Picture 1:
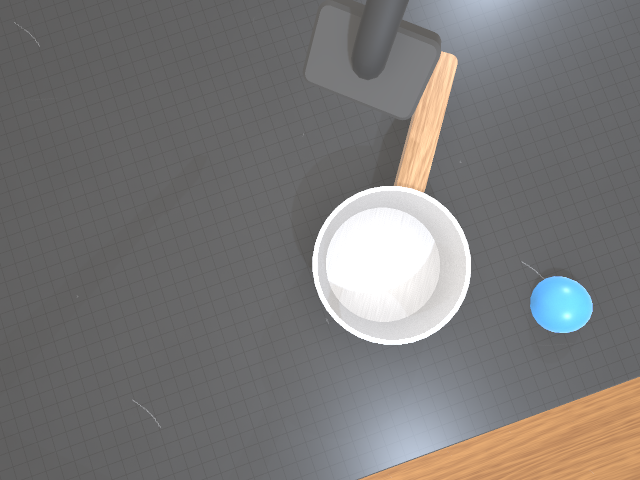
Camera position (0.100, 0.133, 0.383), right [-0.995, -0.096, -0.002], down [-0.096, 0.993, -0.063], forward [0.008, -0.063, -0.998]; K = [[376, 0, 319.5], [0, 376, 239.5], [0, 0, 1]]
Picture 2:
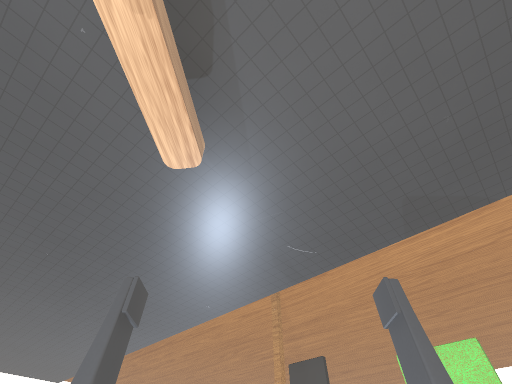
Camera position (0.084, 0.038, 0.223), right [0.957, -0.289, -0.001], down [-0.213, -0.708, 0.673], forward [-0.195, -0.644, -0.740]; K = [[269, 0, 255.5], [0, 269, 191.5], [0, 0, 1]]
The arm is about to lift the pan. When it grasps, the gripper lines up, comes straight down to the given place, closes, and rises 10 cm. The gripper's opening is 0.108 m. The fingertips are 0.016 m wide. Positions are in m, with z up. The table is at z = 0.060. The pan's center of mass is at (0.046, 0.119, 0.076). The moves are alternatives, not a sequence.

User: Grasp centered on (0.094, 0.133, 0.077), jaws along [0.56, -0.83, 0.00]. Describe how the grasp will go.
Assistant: A finger hits the pan on the way in.

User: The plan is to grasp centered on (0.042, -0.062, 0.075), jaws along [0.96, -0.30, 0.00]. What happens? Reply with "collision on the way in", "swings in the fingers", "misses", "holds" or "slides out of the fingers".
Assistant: misses
